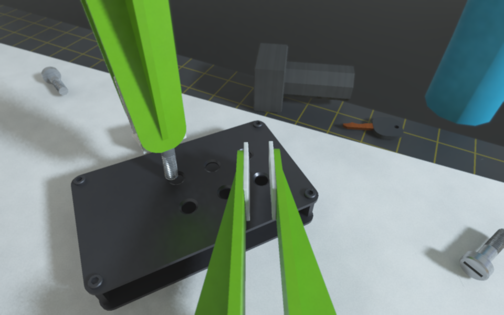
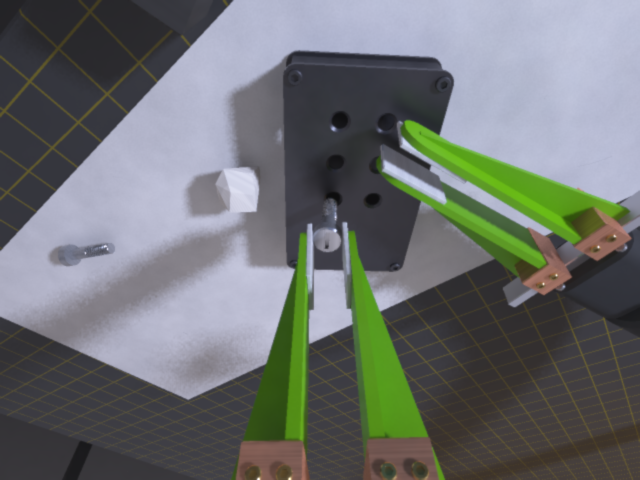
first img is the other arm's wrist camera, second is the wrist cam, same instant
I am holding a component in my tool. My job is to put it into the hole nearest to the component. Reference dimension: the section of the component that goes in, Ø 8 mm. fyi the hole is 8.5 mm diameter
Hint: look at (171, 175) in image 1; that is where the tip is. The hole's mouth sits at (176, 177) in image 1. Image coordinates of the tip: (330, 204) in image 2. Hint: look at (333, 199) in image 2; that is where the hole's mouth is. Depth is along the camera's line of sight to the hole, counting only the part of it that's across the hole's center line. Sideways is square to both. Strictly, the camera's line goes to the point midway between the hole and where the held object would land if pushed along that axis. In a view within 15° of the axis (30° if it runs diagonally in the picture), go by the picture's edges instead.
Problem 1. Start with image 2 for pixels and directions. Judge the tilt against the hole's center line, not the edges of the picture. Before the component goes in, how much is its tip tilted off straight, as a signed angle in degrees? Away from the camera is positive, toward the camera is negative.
+5°
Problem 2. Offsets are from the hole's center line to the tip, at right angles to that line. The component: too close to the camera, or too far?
Too far
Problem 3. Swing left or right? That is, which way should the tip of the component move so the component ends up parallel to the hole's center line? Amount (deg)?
Left, 4°
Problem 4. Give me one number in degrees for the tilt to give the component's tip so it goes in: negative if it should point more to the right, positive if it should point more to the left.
+4°
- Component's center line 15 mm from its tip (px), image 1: (168, 157)
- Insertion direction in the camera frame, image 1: [-0.01, 0.69, 0.73]
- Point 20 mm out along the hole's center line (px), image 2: (334, 220)
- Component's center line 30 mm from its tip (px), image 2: (327, 233)
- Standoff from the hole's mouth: 1.4 mm
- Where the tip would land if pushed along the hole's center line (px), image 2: (330, 202)
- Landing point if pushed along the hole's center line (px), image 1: (172, 177)
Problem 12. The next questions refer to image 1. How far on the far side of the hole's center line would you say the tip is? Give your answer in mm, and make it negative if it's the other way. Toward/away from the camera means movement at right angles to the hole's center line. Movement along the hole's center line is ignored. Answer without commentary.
1.3
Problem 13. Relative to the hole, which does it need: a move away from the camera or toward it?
toward
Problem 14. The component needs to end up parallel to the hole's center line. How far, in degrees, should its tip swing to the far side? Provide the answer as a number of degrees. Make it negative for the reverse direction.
5
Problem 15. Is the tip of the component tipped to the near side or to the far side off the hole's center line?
Near side
